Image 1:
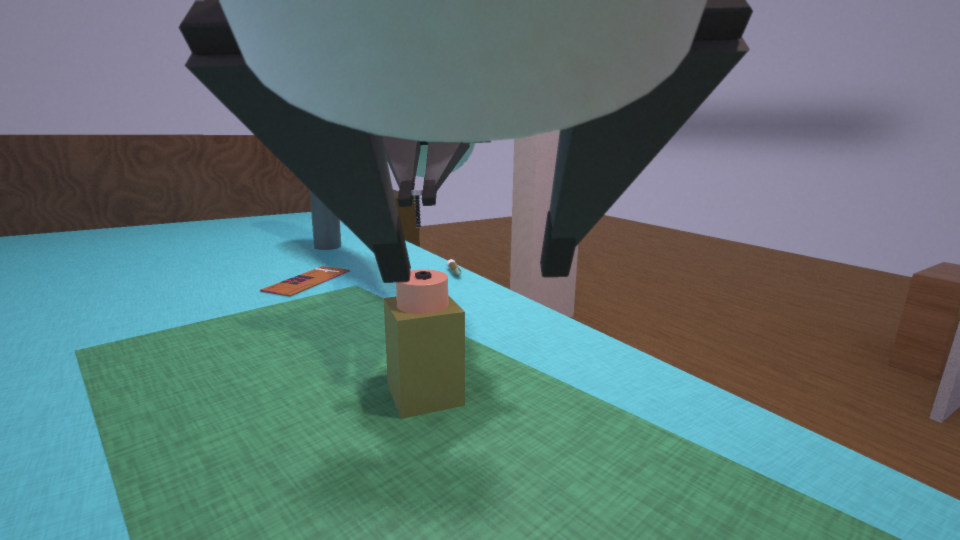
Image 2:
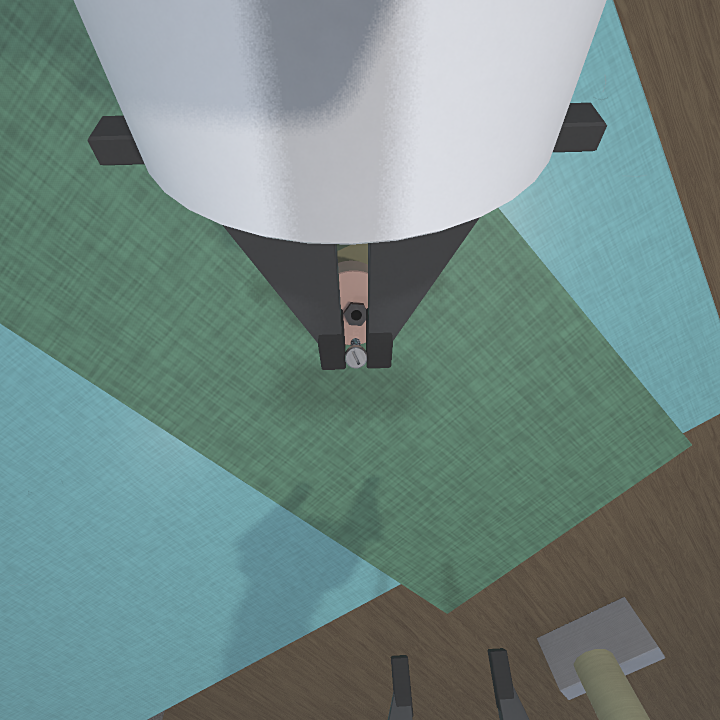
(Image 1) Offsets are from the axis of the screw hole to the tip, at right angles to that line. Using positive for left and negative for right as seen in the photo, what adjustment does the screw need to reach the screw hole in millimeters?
-2.4 mm
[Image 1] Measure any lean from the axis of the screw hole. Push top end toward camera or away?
toward
